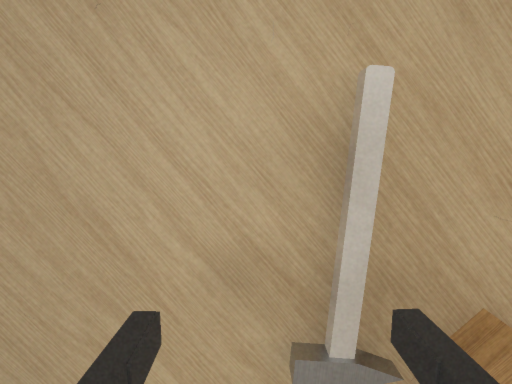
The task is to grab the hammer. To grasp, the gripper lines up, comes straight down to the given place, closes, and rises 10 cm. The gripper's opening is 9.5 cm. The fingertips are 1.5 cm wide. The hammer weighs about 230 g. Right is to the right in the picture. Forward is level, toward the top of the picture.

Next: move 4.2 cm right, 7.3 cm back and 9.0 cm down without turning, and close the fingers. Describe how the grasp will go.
It's held firmly, and lifts cleanly.
